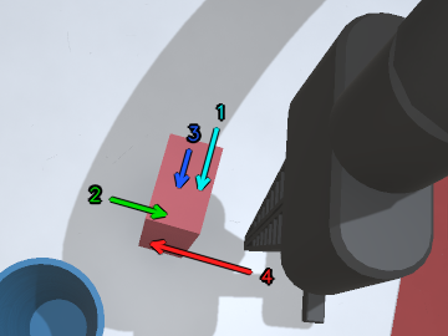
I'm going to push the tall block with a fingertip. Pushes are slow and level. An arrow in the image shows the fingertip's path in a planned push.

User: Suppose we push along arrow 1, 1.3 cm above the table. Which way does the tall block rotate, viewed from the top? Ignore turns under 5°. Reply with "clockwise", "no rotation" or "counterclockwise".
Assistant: clockwise

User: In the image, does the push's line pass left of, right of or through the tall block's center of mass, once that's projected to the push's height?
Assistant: Right of it

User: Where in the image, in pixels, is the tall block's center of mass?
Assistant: (176, 202)

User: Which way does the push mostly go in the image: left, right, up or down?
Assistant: down

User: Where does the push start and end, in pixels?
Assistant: From (216, 129) to (200, 187)
